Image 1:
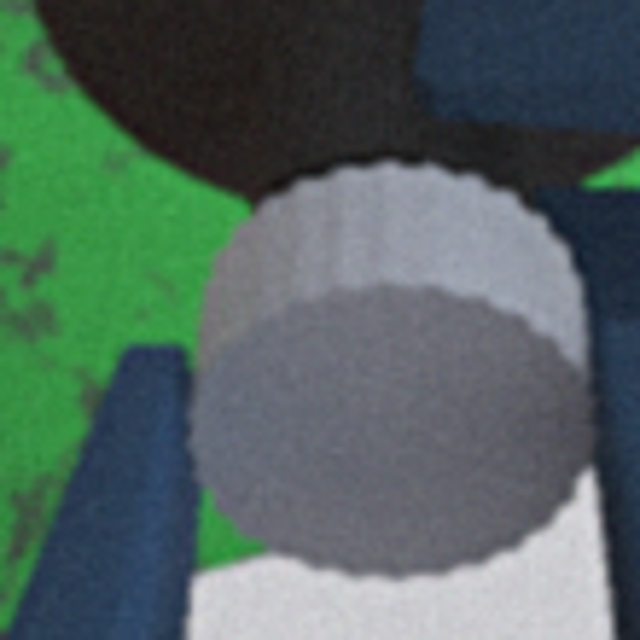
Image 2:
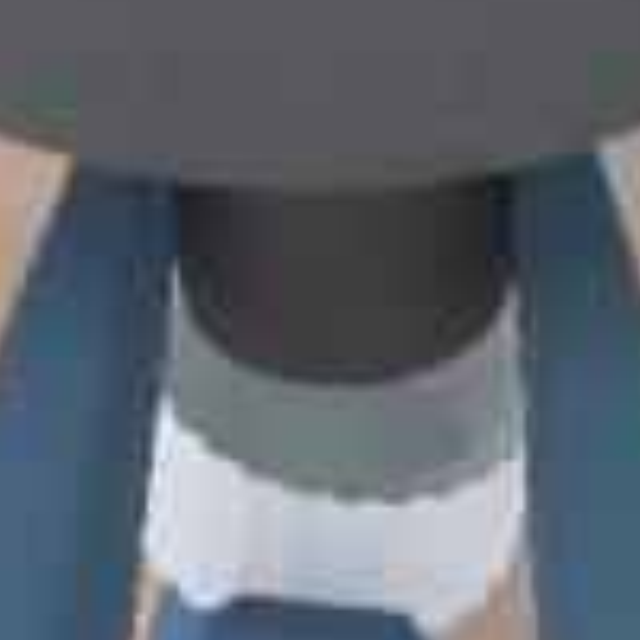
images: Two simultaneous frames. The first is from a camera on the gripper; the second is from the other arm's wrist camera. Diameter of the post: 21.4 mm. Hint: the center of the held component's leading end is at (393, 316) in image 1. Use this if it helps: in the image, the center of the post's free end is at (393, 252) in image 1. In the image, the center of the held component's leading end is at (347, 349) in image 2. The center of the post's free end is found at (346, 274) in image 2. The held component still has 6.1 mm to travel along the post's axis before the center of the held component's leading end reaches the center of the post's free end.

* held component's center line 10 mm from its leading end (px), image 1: (393, 415)
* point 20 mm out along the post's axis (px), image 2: (354, 507)
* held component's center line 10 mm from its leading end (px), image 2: (326, 464)
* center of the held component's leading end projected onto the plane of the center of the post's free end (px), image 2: (345, 274)
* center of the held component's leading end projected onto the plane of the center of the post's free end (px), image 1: (393, 251)

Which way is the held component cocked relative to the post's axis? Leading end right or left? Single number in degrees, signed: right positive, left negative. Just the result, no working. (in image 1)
0

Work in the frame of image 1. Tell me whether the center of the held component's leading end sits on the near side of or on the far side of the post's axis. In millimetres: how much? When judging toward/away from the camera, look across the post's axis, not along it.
0 mm

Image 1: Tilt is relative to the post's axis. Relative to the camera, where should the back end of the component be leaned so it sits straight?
Away from the camera

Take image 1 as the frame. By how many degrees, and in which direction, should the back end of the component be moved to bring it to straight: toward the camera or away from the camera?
10°, away from the camera

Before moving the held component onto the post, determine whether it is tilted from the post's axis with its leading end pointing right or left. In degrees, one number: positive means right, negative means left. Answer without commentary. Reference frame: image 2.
10

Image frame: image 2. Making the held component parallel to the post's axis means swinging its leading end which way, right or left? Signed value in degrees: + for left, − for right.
10
